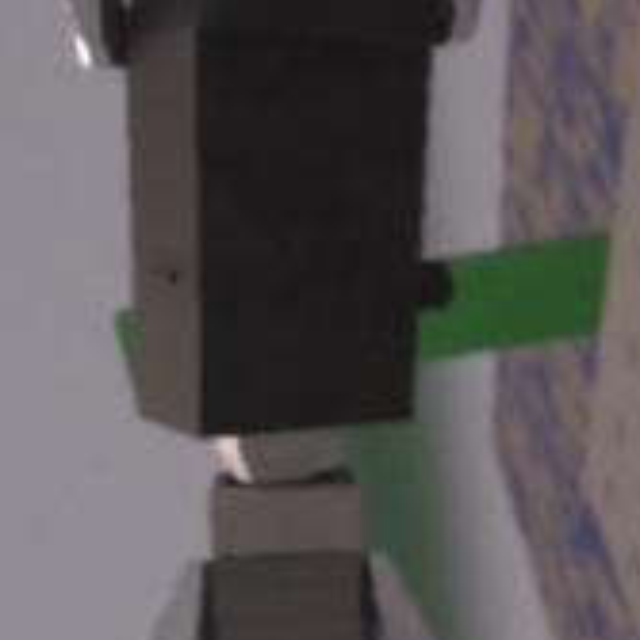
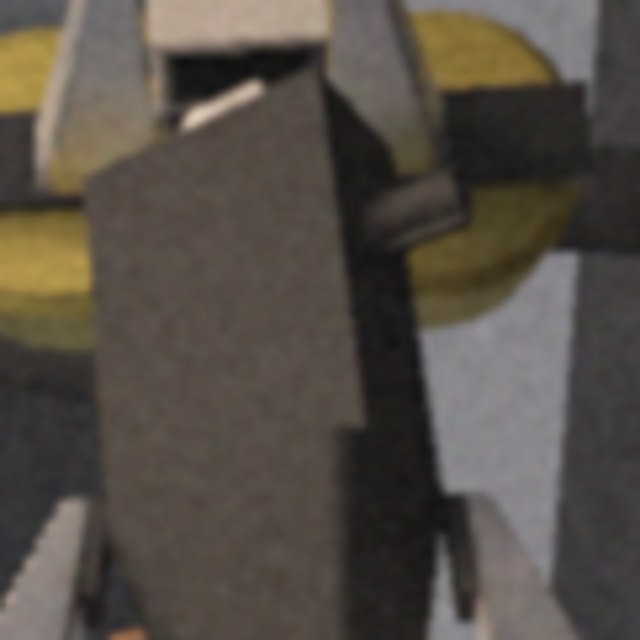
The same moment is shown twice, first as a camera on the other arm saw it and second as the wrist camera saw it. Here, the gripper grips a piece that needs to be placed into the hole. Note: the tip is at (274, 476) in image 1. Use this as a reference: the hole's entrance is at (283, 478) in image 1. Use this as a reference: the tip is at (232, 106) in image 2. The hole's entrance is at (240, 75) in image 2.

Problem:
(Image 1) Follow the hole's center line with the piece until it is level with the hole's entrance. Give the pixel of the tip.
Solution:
(274, 485)
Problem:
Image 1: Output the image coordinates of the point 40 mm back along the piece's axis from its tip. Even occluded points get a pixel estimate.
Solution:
(278, 126)
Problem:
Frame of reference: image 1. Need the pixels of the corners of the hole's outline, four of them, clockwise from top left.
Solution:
(226, 474), (339, 470), (342, 482), (224, 486)
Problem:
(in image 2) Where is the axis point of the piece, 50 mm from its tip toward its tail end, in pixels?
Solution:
(278, 522)
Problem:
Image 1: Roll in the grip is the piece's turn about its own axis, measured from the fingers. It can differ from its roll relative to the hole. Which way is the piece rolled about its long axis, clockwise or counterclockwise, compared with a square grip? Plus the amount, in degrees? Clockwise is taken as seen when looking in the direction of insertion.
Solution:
Counterclockwise, 30 degrees
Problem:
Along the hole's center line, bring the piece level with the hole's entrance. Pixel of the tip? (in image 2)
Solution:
(231, 98)
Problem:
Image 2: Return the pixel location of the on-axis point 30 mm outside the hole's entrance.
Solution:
(253, 318)
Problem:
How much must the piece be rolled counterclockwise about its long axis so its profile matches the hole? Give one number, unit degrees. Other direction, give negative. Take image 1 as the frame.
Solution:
-30
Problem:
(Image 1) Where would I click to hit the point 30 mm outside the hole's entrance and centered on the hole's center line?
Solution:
(274, 229)
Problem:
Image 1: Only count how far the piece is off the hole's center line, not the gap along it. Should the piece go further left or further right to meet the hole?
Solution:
right
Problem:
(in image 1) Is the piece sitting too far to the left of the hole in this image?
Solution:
Yes
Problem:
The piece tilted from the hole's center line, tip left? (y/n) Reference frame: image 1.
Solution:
Yes
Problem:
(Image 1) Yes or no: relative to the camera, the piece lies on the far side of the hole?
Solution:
No
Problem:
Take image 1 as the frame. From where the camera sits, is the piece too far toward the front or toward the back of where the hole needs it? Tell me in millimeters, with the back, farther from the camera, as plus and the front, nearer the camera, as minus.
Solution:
-3.7 mm
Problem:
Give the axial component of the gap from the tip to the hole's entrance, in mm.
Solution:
1.1 mm
